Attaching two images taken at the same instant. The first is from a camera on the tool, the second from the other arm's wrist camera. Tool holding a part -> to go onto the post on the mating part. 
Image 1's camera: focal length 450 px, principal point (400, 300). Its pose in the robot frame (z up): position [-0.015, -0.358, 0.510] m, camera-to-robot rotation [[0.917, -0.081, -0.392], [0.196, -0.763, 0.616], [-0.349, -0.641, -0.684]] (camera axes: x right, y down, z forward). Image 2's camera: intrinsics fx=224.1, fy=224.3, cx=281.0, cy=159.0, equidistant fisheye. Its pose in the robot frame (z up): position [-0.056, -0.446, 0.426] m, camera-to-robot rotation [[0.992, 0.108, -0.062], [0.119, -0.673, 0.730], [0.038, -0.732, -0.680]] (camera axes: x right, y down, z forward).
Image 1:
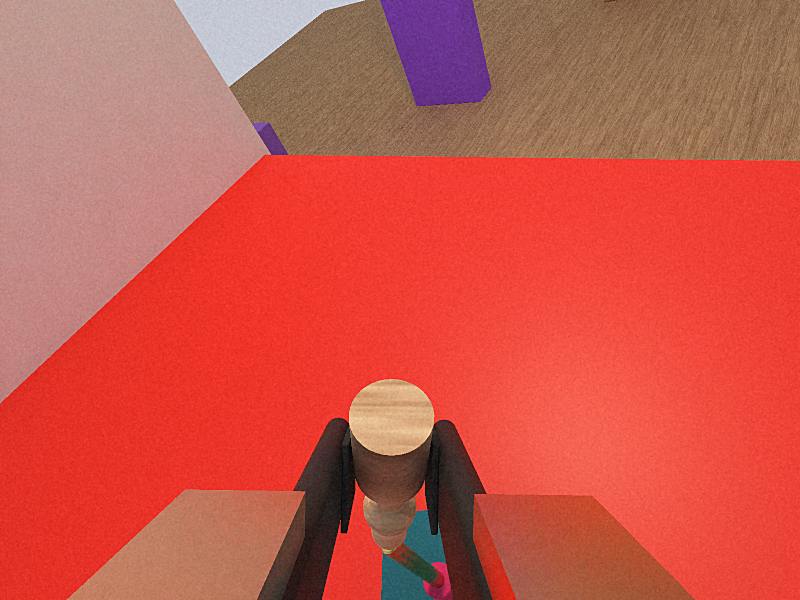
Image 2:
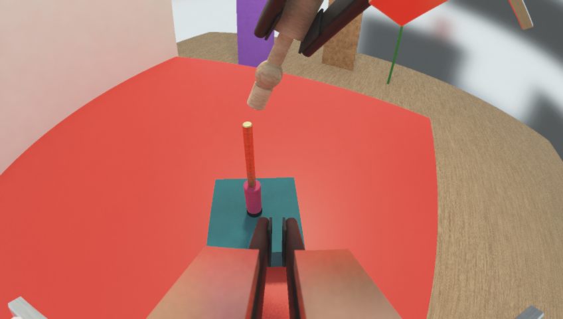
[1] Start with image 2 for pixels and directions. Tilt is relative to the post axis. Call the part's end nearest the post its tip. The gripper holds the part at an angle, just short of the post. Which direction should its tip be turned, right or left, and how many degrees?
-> Right, 21.8 degrees
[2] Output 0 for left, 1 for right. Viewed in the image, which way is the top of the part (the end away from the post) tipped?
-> 1
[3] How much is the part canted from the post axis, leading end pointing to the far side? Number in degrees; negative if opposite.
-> -0.7
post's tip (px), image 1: (387, 543)
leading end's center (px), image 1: (389, 530)
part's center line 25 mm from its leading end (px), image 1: (389, 502)
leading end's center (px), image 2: (255, 105)
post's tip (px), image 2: (247, 123)
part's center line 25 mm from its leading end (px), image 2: (270, 70)
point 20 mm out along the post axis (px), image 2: (245, 97)
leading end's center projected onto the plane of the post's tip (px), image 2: (256, 123)
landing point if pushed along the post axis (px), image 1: (403, 542)
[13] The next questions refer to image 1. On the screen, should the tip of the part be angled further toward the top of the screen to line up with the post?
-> Yes
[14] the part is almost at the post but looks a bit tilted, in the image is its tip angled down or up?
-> its tip is angled down.
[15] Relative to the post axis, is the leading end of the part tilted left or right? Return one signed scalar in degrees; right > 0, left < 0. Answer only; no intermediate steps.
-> -21.8
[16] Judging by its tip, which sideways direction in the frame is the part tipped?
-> Left
